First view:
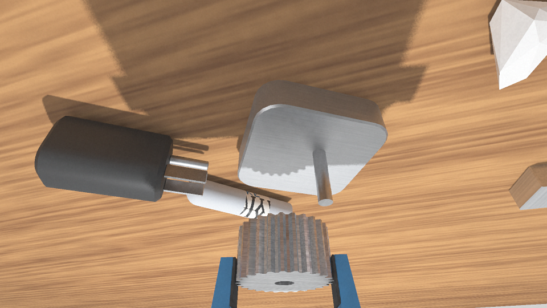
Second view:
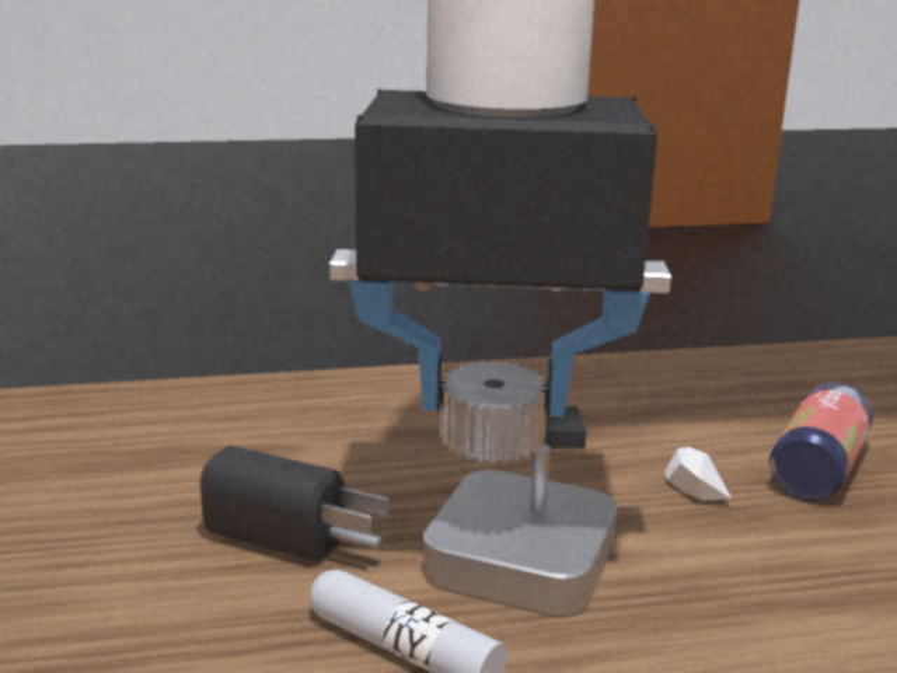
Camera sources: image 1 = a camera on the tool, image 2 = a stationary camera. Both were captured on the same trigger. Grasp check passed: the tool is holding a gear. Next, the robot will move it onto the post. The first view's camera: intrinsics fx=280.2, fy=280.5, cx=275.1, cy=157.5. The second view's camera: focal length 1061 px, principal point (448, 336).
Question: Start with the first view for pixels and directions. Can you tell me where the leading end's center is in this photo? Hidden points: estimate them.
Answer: (282, 230)

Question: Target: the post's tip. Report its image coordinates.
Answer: (325, 202)

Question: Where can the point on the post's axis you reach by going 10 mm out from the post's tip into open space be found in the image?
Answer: (328, 226)

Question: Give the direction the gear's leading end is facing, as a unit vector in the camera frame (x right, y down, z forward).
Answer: [-0.01, -0.82, 0.58]

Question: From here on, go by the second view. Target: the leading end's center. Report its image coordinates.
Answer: (492, 435)

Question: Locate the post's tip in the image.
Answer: (541, 447)

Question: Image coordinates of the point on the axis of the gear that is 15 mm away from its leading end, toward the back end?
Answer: (493, 396)

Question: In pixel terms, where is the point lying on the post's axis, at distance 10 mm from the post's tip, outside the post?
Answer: (542, 421)

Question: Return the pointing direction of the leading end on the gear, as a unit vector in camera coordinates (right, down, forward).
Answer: [-0.02, 0.91, 0.41]

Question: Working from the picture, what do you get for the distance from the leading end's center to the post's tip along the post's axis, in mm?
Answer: 7.8 mm

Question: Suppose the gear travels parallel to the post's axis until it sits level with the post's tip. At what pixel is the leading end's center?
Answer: (491, 456)

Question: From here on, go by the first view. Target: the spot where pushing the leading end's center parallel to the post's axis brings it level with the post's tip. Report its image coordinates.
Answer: (282, 212)

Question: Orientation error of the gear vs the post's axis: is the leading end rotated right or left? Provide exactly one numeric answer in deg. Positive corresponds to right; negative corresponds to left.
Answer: 0

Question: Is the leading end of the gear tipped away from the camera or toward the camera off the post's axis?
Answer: toward

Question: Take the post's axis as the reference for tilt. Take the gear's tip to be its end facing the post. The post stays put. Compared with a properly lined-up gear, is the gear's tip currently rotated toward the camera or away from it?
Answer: The tip is rotated 2° toward the camera.

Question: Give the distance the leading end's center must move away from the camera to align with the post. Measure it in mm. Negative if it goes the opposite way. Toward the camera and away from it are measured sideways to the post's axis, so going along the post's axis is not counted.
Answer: -6.4

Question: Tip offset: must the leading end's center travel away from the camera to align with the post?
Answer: no

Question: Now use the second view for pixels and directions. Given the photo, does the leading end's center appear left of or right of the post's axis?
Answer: left
